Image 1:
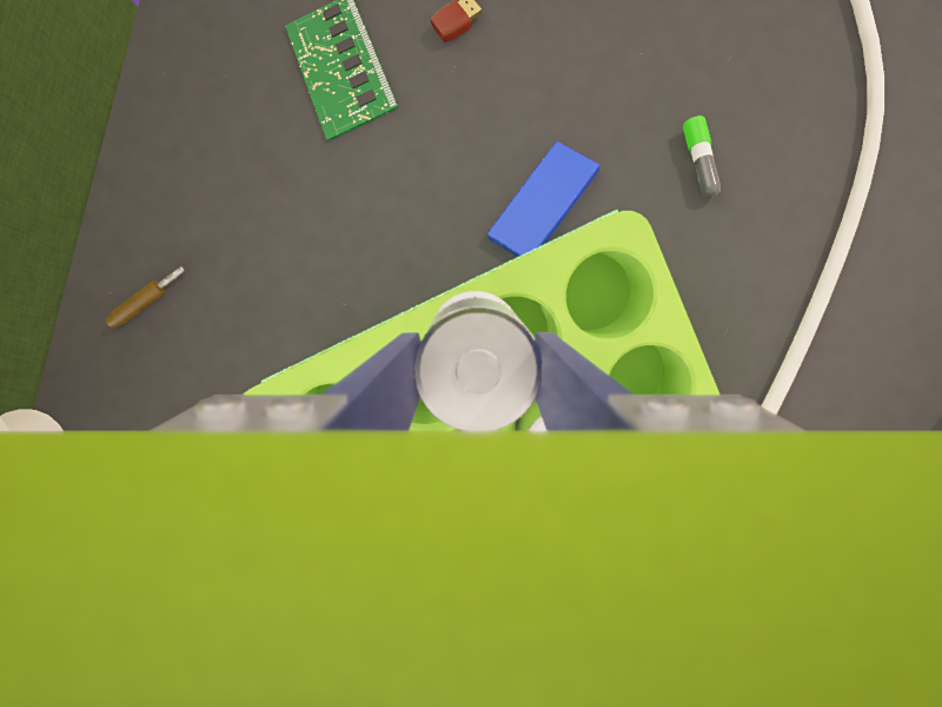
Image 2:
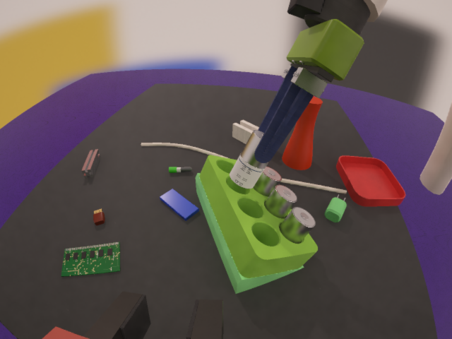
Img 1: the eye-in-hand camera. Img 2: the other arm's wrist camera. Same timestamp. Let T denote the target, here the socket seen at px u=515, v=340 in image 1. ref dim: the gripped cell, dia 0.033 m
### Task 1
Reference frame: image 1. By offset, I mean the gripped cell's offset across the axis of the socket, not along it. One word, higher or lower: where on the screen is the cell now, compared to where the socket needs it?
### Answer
higher

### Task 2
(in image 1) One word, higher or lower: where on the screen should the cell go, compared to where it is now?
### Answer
lower

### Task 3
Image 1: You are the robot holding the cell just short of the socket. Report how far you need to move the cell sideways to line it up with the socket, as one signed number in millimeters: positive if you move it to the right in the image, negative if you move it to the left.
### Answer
+16 mm

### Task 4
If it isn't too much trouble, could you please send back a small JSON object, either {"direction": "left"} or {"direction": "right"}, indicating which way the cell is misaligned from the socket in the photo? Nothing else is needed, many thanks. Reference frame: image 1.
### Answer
{"direction": "left"}
